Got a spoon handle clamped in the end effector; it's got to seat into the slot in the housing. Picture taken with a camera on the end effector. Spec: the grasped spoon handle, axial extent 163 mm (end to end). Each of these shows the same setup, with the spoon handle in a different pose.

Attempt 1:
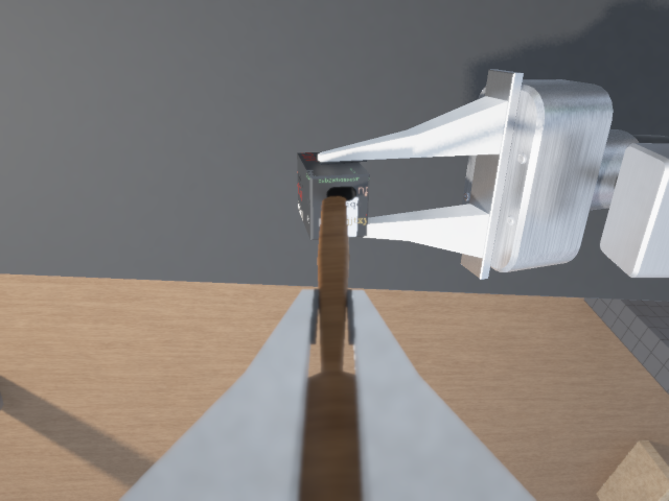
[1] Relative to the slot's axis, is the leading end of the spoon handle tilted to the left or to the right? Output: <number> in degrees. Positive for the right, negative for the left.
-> 12

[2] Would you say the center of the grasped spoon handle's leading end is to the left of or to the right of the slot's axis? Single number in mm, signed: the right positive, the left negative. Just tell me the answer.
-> -3.9

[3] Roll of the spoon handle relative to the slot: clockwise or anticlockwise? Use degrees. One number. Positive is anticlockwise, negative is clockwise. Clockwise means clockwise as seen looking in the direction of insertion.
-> 6

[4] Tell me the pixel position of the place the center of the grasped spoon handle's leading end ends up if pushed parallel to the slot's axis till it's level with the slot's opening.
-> (333, 197)

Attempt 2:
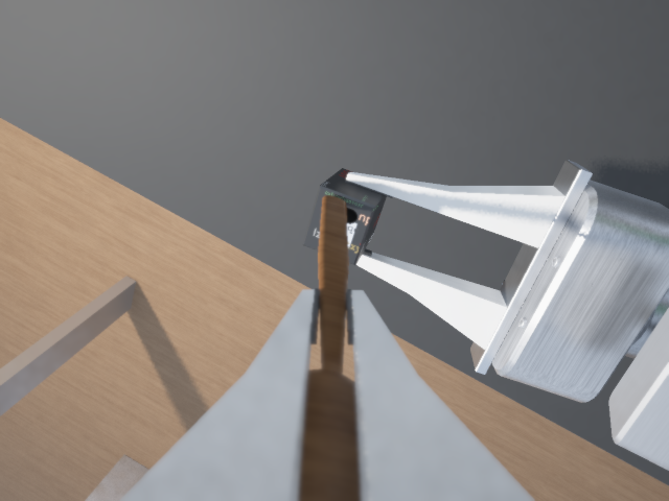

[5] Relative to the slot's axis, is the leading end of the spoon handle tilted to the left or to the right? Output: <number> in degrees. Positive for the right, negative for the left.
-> -14

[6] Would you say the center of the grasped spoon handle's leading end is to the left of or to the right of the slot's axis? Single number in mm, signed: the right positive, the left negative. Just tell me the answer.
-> -3.8

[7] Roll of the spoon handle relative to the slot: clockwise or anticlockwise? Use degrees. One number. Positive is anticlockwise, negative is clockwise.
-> -3

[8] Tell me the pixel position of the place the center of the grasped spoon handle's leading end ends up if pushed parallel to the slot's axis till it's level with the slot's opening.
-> (334, 198)

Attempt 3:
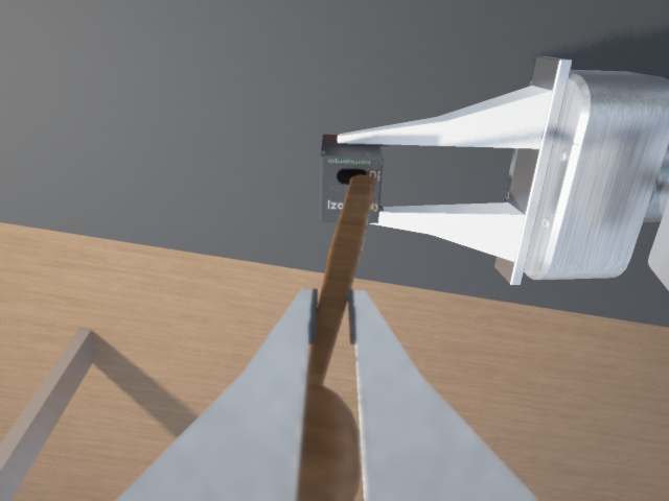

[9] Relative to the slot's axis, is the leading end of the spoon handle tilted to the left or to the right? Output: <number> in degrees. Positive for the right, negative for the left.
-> 9

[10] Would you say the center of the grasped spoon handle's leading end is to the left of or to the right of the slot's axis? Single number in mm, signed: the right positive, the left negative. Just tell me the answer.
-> 5.1

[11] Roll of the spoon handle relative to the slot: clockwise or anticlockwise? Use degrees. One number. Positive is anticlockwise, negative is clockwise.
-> 1

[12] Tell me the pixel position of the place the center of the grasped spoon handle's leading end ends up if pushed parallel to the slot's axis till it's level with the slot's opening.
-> (364, 177)

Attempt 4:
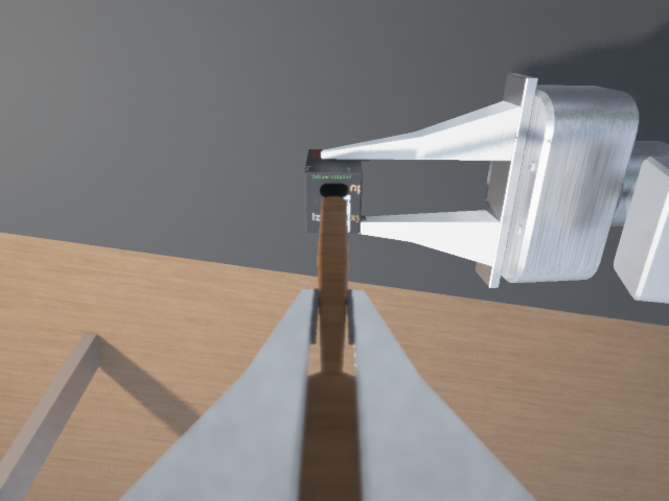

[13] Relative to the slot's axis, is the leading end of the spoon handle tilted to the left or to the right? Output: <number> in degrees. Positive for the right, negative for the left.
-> 0

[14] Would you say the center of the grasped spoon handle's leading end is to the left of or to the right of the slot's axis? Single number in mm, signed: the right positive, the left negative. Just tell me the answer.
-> 0.0

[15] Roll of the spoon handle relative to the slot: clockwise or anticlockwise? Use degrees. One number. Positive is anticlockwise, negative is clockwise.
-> 0

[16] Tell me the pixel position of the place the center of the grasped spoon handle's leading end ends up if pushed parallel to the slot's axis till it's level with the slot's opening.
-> (334, 190)

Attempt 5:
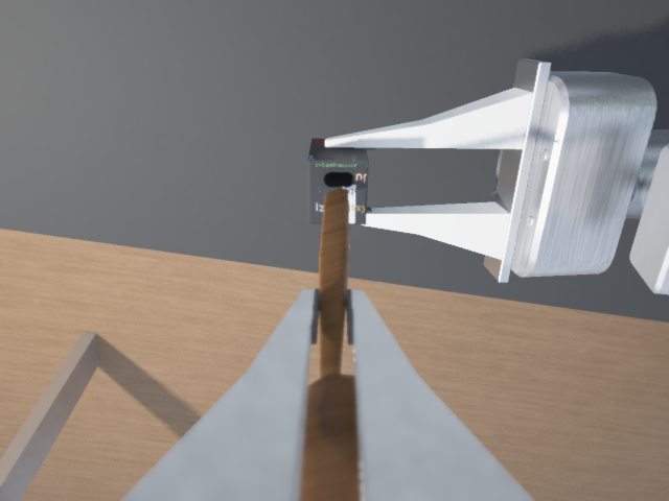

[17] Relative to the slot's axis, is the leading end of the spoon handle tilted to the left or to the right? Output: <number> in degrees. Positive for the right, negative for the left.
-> 1

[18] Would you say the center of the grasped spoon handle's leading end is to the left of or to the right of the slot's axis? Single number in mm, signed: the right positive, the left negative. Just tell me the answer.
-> -1.1

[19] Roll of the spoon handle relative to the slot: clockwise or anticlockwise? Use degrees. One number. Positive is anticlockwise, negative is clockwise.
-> 21

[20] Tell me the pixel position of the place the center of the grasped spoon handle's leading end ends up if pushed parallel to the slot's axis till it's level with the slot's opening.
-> (336, 188)

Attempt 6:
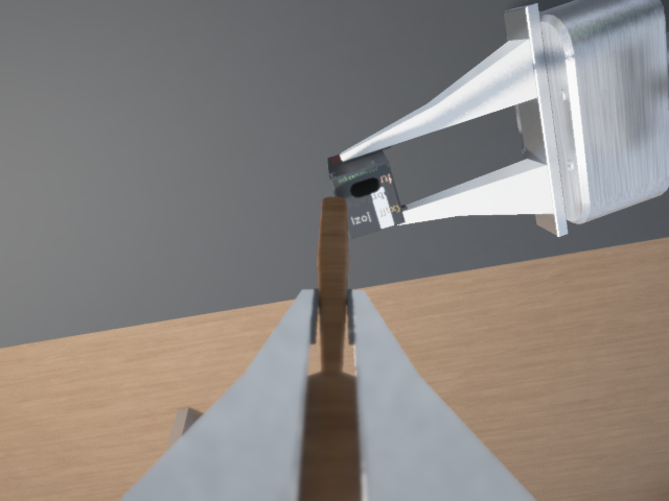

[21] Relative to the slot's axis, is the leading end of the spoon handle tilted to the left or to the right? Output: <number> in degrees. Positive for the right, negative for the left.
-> 3

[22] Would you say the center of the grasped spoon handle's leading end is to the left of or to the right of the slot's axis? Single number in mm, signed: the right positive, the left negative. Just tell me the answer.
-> -14.9

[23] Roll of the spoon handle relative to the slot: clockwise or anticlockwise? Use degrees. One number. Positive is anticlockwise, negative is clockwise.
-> -19

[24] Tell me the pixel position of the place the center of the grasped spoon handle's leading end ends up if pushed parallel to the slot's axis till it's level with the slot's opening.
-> (334, 198)

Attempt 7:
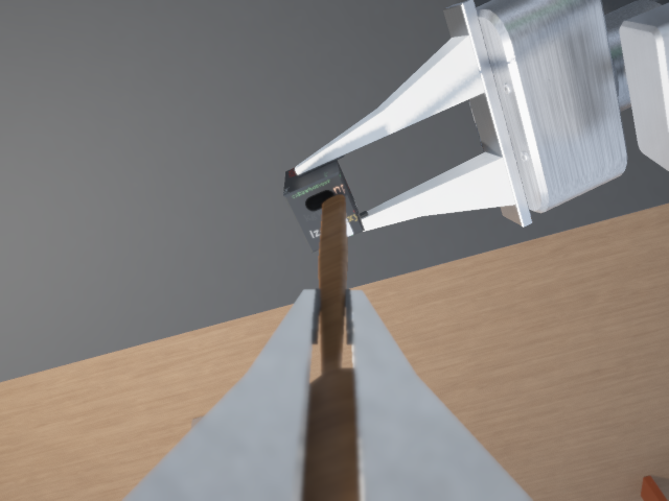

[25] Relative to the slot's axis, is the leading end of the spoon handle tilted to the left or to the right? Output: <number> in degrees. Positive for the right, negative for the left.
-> 4

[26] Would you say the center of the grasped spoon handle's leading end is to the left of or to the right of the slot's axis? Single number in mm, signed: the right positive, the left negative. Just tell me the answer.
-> 6.3

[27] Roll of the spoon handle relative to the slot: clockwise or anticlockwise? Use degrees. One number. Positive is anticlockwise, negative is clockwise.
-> 4

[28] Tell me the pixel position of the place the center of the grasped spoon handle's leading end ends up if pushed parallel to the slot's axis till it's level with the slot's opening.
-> (333, 199)

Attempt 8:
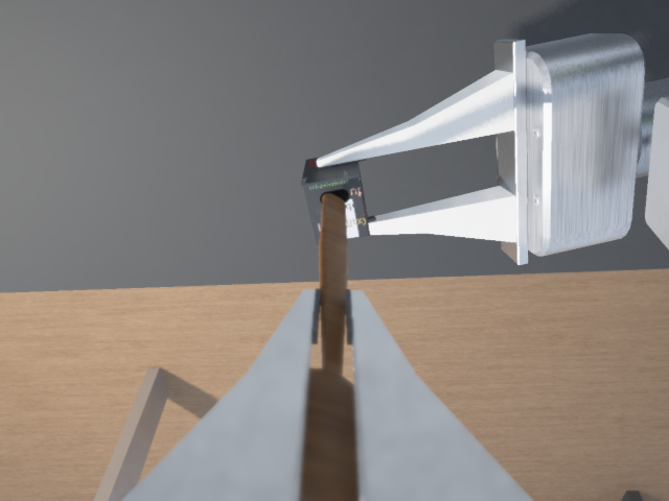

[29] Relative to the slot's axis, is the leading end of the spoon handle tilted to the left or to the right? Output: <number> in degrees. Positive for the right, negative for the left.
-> 0

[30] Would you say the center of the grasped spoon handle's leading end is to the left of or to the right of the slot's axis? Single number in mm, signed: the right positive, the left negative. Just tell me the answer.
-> -0.3

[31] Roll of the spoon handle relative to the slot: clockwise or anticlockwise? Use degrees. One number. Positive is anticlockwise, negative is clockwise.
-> -38

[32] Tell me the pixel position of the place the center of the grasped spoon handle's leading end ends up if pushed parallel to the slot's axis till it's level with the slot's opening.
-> (334, 194)
